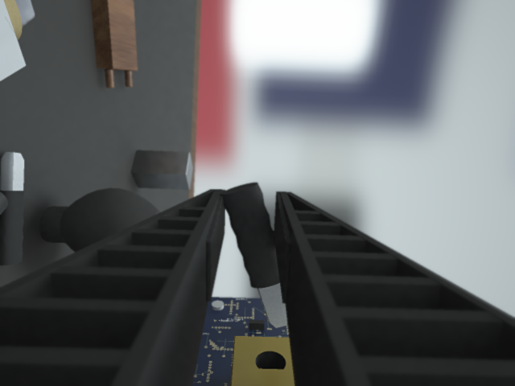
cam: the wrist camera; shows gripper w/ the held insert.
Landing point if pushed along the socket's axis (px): (280, 349)
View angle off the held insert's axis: 54 deg
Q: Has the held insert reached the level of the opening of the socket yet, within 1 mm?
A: No
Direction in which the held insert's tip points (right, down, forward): [0.28, 0.92, 0.27]
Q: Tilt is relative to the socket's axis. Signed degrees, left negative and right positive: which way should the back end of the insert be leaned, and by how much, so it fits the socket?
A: +19°
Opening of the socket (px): (270, 361)
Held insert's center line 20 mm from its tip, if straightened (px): (286, 264)
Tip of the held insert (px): (282, 323)
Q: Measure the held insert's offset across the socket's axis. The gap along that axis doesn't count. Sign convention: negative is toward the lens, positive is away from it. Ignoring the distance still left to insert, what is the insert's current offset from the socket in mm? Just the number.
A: 6
